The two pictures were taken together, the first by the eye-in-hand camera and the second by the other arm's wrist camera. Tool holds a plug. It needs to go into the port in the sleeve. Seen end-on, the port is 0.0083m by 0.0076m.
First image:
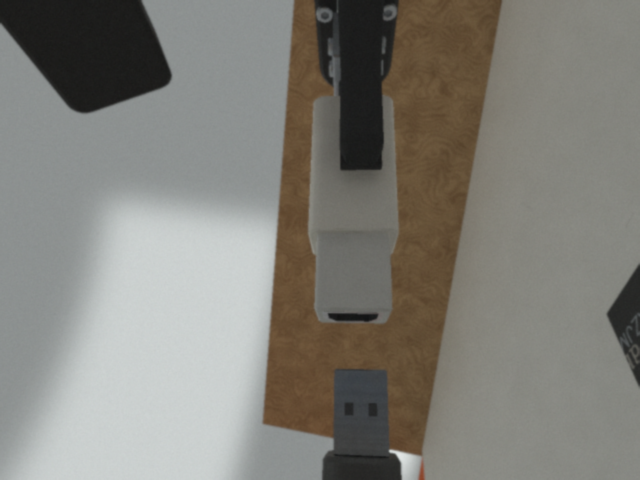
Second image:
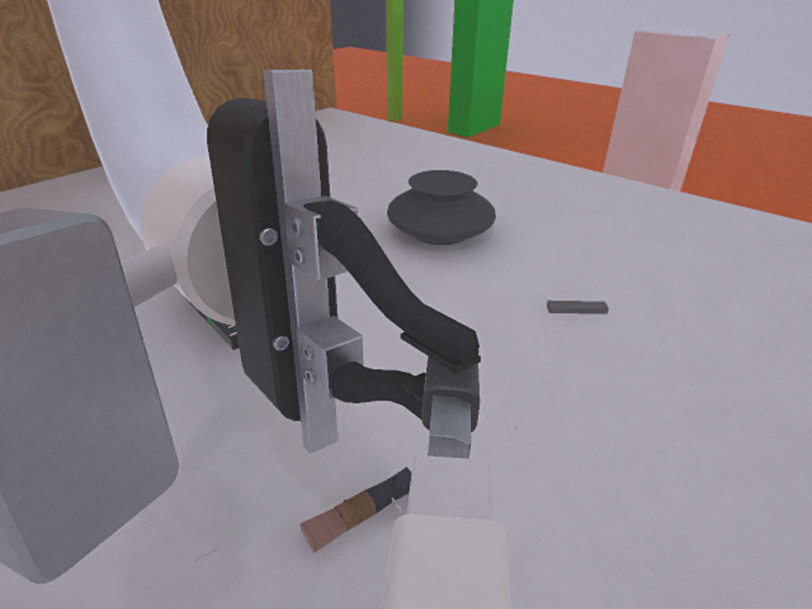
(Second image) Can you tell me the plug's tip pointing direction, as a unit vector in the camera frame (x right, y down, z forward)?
[-0.10, 0.43, -0.90]

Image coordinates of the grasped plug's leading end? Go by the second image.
(448, 454)

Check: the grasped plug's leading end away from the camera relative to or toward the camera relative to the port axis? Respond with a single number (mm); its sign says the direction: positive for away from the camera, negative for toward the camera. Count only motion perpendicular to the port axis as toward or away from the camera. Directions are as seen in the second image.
1.3

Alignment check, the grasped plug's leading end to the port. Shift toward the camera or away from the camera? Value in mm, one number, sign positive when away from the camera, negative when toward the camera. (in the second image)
-1.3

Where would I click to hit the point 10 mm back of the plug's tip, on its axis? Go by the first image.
(361, 439)

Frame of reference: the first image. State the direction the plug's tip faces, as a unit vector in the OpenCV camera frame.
[0.03, -0.93, 0.36]

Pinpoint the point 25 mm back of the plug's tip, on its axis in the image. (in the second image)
(451, 376)

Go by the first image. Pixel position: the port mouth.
(352, 317)

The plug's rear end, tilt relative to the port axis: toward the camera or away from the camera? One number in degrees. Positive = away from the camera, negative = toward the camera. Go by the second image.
0

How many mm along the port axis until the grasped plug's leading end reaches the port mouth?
8.7 mm

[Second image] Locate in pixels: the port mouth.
(450, 485)

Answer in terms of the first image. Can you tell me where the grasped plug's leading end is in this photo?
(360, 370)

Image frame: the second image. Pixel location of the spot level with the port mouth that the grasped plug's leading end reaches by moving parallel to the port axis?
(447, 491)

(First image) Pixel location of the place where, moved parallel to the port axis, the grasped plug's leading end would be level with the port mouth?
(360, 316)

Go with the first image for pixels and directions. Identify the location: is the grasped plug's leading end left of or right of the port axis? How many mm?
Right, 1.3 mm
